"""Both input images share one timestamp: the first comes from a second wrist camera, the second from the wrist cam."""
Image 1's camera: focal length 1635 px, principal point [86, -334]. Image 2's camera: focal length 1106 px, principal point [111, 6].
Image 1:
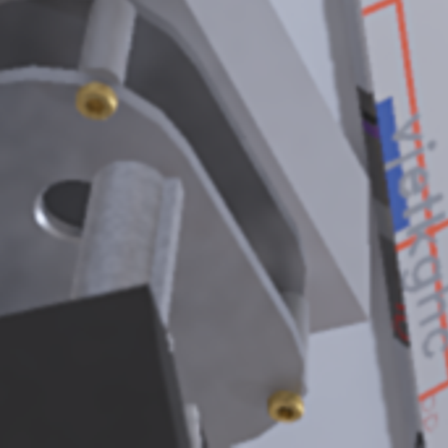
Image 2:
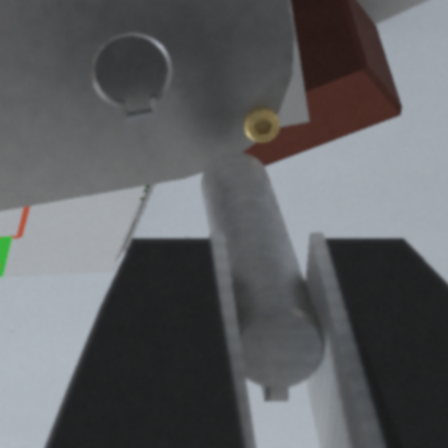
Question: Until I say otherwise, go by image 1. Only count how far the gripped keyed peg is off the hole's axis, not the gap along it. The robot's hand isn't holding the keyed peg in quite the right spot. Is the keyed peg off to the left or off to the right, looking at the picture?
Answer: It's off to the right.

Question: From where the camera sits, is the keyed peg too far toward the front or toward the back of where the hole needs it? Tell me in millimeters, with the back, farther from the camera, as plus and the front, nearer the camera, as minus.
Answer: -15 mm

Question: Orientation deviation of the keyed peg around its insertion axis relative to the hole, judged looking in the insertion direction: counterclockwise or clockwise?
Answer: clockwise
